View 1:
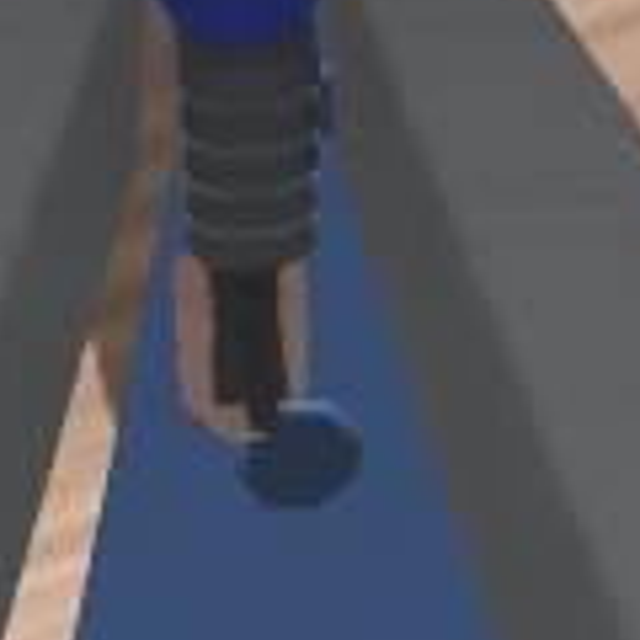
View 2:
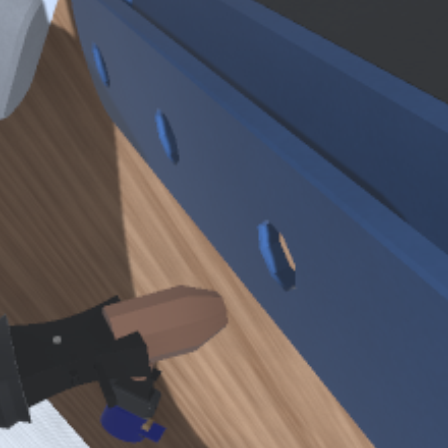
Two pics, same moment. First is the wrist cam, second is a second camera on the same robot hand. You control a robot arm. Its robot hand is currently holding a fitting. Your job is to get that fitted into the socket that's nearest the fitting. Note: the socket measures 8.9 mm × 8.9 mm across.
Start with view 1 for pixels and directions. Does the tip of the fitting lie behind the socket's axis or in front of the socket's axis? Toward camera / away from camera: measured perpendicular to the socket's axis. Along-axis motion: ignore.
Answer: In front
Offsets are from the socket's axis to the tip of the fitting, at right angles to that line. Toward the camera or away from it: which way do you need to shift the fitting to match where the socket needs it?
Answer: Away
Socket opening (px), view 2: (276, 256)
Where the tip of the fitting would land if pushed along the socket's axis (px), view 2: (287, 282)
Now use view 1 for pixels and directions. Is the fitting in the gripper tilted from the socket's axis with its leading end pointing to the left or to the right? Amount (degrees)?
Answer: 8° left
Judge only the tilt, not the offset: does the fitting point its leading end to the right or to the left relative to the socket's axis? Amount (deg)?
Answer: 8° left
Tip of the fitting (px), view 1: (242, 414)
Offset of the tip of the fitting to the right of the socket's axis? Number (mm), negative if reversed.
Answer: -3.3
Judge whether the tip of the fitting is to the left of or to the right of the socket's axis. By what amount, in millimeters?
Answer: 3.3 mm left
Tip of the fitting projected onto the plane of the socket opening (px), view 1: (259, 481)
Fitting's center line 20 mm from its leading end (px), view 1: (238, 221)
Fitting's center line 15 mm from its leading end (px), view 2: (108, 340)
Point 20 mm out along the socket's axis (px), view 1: (260, 285)
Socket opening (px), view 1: (297, 453)
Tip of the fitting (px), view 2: (220, 309)
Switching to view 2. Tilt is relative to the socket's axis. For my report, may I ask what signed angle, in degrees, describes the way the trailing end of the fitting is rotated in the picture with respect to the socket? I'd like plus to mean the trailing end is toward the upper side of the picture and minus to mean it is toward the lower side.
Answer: +7°
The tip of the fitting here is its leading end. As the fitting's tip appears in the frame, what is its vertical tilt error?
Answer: Tip tilted down
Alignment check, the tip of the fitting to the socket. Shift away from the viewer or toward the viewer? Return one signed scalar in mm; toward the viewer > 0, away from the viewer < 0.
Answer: 0.1
